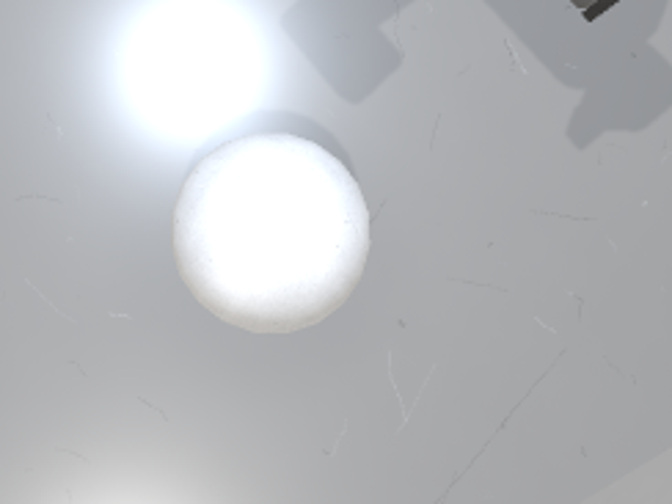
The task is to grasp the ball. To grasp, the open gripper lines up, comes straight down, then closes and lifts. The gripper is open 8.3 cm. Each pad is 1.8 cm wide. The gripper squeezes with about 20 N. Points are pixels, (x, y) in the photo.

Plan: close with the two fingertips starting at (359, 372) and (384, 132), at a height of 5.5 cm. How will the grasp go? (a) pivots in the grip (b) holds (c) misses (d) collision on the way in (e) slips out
e
